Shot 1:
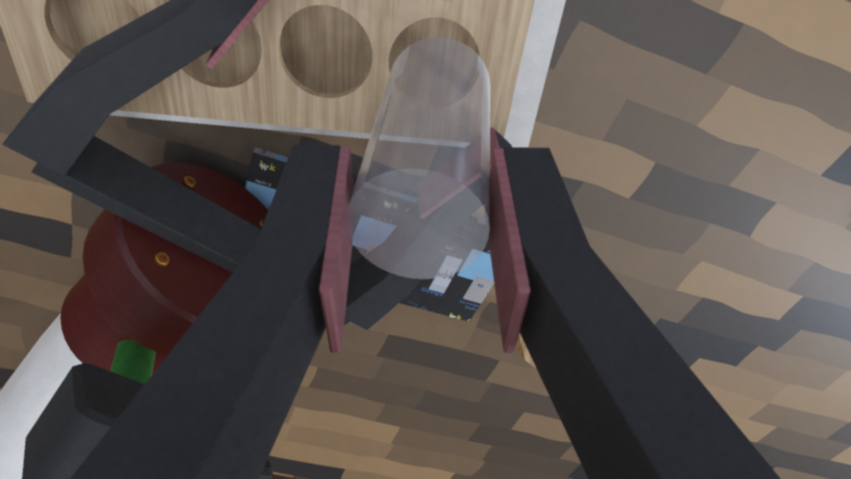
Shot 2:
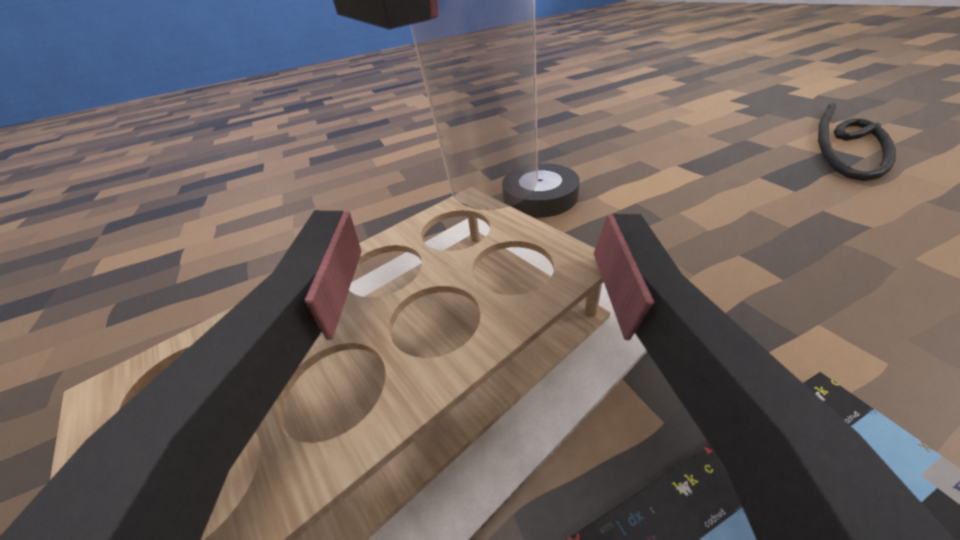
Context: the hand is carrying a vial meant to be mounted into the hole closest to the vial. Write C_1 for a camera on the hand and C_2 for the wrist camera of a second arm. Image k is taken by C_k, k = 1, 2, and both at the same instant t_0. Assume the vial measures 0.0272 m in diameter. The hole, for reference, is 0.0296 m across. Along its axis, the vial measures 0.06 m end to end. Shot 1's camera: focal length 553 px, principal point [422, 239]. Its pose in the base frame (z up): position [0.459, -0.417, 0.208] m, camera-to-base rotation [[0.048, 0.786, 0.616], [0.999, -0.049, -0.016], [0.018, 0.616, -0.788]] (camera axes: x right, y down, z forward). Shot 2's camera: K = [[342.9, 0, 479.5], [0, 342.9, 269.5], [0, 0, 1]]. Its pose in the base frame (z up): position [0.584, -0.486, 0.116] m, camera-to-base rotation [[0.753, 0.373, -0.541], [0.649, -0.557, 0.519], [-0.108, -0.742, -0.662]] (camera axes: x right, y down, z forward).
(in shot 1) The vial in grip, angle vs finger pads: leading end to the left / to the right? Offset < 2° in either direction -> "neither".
right

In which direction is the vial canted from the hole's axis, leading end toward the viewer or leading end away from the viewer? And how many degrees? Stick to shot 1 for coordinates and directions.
toward, 3°

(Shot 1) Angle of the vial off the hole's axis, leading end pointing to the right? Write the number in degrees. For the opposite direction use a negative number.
+7

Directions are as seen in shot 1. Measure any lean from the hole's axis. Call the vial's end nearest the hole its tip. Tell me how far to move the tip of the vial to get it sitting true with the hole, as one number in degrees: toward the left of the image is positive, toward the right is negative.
7°

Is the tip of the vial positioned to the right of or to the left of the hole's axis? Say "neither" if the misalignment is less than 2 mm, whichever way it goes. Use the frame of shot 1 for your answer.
neither

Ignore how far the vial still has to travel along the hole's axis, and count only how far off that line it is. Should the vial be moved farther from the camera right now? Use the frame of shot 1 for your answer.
Yes

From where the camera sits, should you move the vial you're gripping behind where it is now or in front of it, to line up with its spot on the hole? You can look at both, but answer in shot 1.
Behind
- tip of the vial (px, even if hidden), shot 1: [439, 85]
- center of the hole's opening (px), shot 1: [434, 65]
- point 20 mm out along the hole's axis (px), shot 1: [436, 90]
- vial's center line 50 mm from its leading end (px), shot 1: [422, 196]
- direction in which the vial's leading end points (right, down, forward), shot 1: [0.09, -0.66, 0.75]
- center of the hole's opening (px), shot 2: [512, 265]
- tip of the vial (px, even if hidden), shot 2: [494, 184]
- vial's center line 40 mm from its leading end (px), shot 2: [474, 36]
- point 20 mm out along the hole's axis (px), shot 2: [509, 219]
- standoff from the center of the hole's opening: 30.8 mm
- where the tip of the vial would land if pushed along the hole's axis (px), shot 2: [500, 259]
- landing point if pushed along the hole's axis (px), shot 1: [435, 46]
